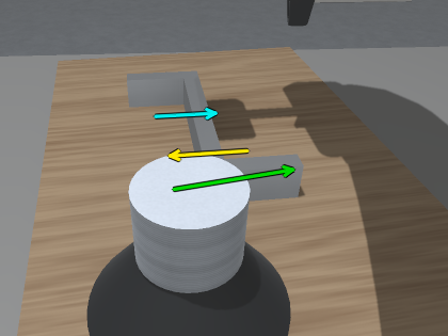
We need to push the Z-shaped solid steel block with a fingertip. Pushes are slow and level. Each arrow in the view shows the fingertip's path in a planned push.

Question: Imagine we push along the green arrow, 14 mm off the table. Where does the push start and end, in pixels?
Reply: From (174, 189) to (292, 169)

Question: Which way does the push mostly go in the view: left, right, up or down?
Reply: right

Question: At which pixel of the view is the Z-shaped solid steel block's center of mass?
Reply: (200, 127)

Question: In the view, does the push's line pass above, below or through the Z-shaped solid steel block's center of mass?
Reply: Below it

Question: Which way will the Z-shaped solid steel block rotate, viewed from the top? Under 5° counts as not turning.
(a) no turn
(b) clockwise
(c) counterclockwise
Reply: c
